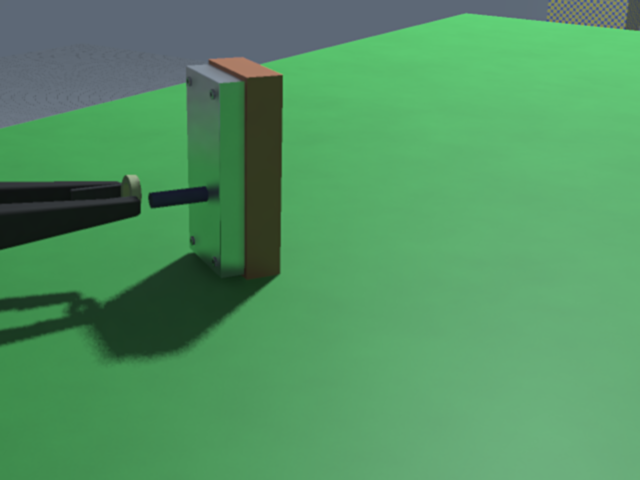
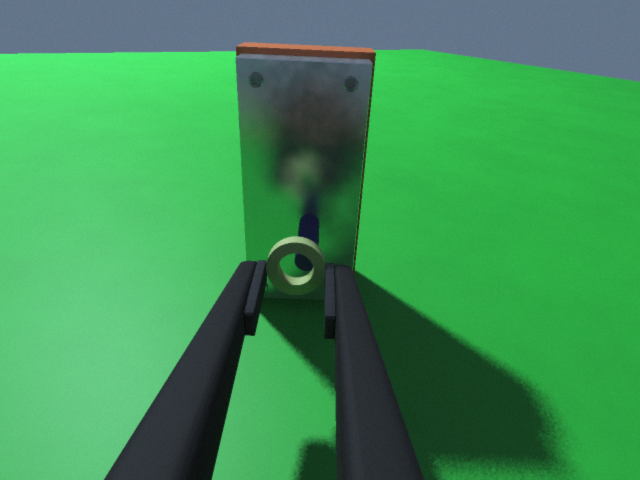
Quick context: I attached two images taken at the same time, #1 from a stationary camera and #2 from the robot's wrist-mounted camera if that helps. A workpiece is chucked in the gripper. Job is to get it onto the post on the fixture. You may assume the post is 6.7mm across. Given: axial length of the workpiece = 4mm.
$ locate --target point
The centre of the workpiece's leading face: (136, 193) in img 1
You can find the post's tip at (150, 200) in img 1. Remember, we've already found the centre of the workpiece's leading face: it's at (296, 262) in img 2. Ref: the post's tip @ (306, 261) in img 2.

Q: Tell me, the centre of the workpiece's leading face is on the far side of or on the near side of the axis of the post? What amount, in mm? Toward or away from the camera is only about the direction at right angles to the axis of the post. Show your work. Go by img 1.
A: Img 1: leading end at (136, 193), post at (150, 200)
Img 2: leading end at (296, 262), post at (306, 261)
Let g be the gap along the axis, d the offset away from img 1's camera, and s the offset downward in img 1
s ≈ -3.4 mm
In img 1 it looks 5.4 mm out along the axis: 0.96 g + 0.28 d = 5.4
In img 2 it looks -2.5 mm across the axis (right is positive): -0.93 d + 0.36 s = -2.5
Solving: g = 5.2 mm, d = 1.4 mm
Final answer: far side, 1.4 mm
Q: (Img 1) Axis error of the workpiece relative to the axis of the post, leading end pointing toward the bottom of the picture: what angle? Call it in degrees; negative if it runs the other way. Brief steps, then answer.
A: Leading end at (136, 193)
10 mm back along its center line: (111, 194)
If it were straight, that would be at (111, 196)
The difference has a component of 2.2 px toward the top of the picture
At about 2.5 px/mm, that's 2.2 / 2.5 = 0.9 mm
Its rear end leans asin(0.9 / 10) = 5° that way, so its leading end points toward the bottom of the picture
Final answer: +5
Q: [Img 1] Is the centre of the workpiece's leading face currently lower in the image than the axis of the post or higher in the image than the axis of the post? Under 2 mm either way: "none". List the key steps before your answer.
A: Leading end at (136, 193), post at (150, 200)
Gap along the axis ≈ 5.2 mm
Pushed straight on, it lands at (148, 192)
Its miss has a component of 8.4 px toward the top of the picture
Scale that way ≈ 2.46 px/mm
Offset = 8.4 / 2.46 = 3.4 mm
Final answer: higher
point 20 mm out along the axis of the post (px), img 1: (102, 206)
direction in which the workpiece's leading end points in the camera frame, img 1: [0.88, -0.05, 0.47]
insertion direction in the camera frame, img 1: [0.89, -0.14, 0.44]
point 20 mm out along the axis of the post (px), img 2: (302, 305)
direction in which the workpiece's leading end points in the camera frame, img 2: [0.01, -0.40, 0.91]
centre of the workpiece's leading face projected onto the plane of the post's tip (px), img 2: (297, 252)
